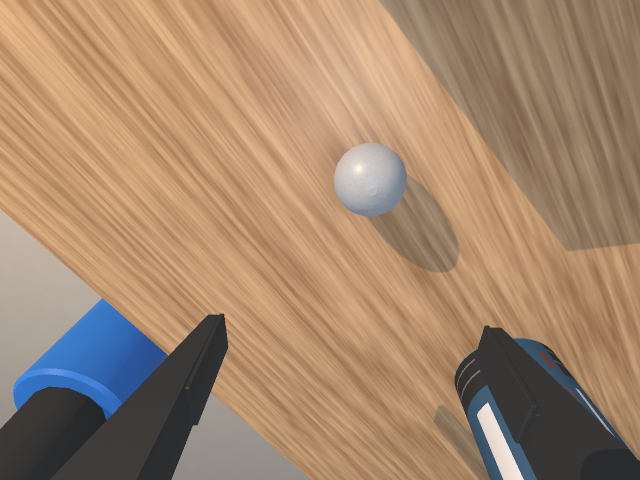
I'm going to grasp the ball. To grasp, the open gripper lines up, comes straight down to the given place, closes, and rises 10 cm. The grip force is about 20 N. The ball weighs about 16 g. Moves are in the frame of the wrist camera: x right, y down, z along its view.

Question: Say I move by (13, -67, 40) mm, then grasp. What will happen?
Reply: It's held firmly, and lifts cleanly.

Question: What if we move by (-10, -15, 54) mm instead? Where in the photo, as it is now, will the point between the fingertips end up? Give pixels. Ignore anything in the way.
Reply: (323, 281)

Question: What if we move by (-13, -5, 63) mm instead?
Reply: (318, 296)

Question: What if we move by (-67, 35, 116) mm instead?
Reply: (245, 339)

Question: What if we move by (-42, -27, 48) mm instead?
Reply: (263, 259)
